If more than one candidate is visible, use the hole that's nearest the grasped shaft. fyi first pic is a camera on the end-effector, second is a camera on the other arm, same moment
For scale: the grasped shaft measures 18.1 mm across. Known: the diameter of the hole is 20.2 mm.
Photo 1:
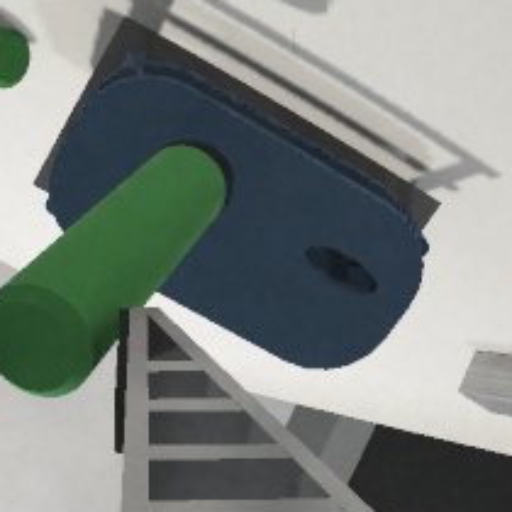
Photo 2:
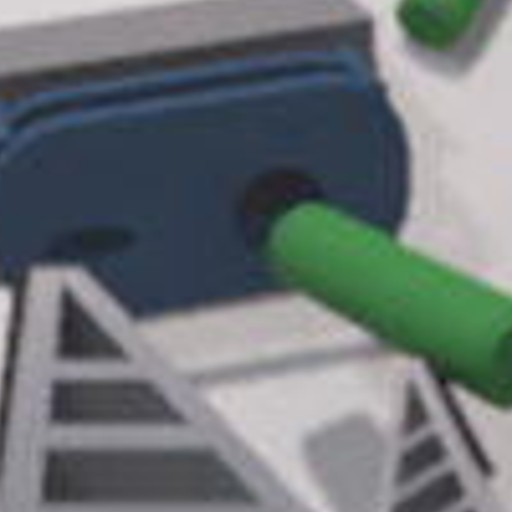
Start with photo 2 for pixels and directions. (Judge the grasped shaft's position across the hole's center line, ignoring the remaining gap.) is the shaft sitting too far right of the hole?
yes
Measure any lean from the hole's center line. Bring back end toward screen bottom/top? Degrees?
Toward screen bottom, 8°
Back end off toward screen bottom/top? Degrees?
Toward screen top, 8°
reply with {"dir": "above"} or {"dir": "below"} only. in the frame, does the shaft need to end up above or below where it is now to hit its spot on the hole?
{"dir": "above"}
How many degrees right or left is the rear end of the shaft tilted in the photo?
12° right.
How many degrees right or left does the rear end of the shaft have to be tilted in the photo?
12° left.
